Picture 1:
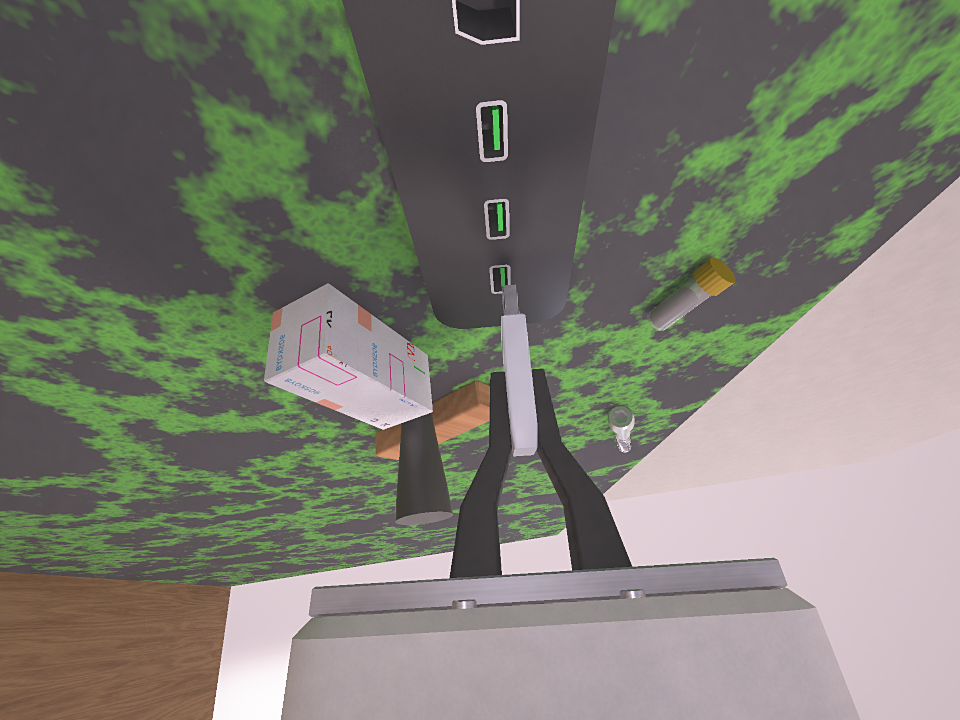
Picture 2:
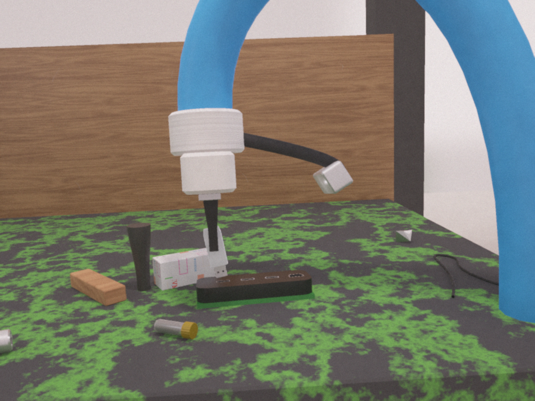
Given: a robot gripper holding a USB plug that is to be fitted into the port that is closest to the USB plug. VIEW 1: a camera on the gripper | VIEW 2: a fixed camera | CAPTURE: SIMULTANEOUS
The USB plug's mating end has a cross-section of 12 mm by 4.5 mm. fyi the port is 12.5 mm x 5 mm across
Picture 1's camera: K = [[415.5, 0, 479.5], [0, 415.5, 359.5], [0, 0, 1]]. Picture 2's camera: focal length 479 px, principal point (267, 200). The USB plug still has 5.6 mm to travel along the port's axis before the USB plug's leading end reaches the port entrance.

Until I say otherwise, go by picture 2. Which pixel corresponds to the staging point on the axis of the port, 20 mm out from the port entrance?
(221, 262)
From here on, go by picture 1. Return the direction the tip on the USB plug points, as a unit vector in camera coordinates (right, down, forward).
[-0.06, -0.93, 0.36]
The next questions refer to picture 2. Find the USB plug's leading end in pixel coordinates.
(221, 276)
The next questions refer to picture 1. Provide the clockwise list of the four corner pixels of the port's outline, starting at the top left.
(492, 267), (507, 266), (508, 290), (494, 292)
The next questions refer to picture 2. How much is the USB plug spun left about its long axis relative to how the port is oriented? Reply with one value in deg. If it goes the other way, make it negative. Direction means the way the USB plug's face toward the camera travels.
1
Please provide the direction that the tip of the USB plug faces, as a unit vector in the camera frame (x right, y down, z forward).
[0.21, 0.97, 0.08]
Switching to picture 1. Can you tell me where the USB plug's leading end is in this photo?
(509, 293)
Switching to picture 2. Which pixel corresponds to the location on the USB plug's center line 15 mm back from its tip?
(218, 262)
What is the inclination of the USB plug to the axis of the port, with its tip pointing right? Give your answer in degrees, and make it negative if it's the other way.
9
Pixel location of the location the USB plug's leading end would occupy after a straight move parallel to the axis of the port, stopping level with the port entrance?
(222, 281)
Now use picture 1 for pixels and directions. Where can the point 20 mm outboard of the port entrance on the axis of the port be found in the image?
(505, 328)
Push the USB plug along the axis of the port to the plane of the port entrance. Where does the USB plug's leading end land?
(507, 280)
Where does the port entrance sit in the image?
(500, 279)
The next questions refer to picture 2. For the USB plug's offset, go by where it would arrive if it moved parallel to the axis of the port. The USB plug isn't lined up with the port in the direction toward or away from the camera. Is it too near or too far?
Too near
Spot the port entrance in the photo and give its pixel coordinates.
(223, 281)
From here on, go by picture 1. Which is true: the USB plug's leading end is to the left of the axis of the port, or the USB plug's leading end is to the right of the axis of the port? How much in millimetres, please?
2 mm right
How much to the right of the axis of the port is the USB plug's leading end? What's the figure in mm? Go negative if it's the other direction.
2
